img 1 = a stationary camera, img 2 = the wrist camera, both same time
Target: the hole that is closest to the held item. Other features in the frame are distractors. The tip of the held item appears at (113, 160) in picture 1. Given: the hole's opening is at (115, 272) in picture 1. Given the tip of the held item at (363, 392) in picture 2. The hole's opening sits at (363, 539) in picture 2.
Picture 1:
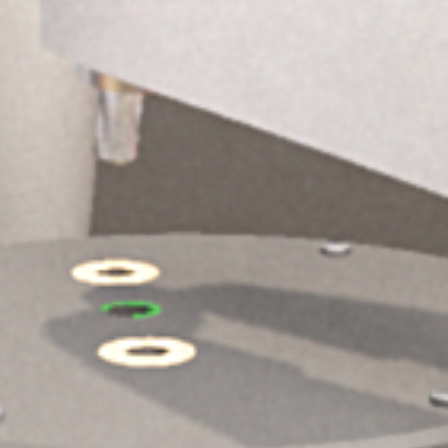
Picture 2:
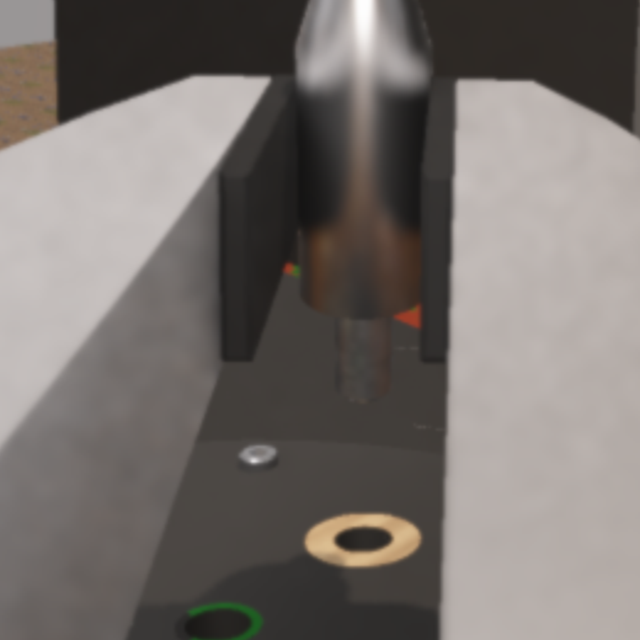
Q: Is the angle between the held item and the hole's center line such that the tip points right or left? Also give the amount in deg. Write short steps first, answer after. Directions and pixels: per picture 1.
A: Tip at (113, 160)
10 mm back along its center line: (122, 87)
If it were straight, that would be at (113, 84)
The difference has a component of 8.7 px right
At about 7.75 px/mm, that's 8.7 / 7.75 = 1.1 mm
Its upper end leans asin(1.1 / 10) = 6° that way, so its tip points left
So: left, 6°
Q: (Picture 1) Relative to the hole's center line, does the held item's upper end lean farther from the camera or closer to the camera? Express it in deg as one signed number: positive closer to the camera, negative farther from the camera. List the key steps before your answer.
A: If it were straight, the held item would be seen about 79° from end-on
It's seen about 72° from end-on
Its upper end leans 79 - 72 = 7° closer to the camera, so its tip points farther from the camera
So: 7
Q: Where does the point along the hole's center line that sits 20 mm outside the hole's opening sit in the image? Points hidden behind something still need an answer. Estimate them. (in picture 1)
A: (114, 122)
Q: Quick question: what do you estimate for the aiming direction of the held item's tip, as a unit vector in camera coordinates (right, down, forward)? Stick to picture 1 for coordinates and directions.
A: [-0.11, 0.93, 0.35]
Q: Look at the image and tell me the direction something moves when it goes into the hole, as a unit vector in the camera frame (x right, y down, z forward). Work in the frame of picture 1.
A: [0.00, 0.97, 0.24]
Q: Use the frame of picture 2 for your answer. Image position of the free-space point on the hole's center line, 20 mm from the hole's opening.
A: (364, 342)
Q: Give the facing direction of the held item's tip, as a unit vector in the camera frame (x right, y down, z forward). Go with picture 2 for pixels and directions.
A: [-0.05, 0.94, 0.35]
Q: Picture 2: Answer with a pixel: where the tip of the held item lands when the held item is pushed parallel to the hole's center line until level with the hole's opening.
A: (363, 538)
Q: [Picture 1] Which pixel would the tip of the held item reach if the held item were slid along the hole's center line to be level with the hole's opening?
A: (114, 272)
